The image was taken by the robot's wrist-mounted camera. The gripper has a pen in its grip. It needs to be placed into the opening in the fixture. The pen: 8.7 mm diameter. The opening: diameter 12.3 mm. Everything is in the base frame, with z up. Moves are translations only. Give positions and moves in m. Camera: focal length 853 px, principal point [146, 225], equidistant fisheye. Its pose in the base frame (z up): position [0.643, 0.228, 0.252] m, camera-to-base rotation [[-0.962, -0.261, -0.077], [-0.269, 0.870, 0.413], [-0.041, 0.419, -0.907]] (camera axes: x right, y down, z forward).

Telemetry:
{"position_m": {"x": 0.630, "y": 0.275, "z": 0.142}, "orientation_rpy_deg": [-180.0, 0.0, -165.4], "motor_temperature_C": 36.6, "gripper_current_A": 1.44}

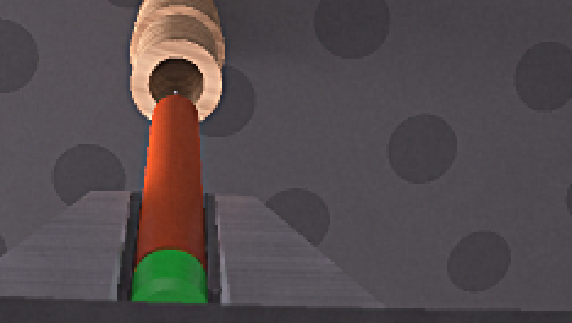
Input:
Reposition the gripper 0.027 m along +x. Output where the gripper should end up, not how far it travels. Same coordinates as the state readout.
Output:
{"x": 0.657, "y": 0.275, "z": 0.142}
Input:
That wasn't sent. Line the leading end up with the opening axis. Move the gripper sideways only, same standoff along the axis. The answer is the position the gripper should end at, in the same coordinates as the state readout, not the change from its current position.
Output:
{"x": 0.630, "y": 0.277, "z": 0.142}
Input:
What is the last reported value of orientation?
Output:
[-180.0, 0.0, -165.4]
